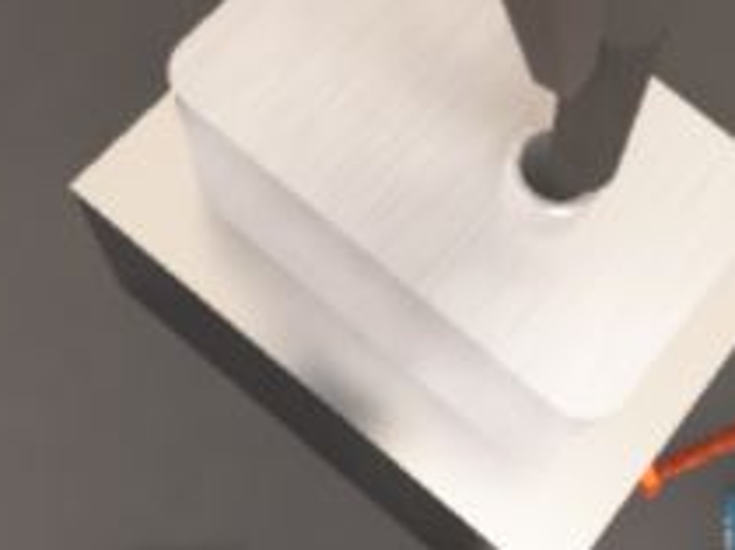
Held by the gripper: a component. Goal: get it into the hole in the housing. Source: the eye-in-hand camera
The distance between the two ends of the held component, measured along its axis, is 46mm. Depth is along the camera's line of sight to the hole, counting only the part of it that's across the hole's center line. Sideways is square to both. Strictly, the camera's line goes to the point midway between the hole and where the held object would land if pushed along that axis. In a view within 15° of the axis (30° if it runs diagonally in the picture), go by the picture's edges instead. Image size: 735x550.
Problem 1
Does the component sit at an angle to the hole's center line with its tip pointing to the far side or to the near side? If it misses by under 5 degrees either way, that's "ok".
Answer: ok
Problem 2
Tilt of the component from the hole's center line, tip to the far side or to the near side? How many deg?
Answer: Near side, 0.5 degrees
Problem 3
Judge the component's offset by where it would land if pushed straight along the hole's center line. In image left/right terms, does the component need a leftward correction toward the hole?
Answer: Yes
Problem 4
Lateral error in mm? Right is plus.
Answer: 3 mm
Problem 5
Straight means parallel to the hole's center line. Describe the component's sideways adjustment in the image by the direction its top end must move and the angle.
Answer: Right, 5.7°
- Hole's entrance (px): (557, 165)
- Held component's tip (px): (583, 160)
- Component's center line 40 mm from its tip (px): (617, 24)
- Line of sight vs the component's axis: 24.4 degrees
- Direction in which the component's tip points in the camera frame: [-0.09, 0.44, 0.90]
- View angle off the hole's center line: 22.7 degrees
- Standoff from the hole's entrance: 7 mm
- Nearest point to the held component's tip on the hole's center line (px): (566, 148)
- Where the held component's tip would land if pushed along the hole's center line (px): (574, 177)
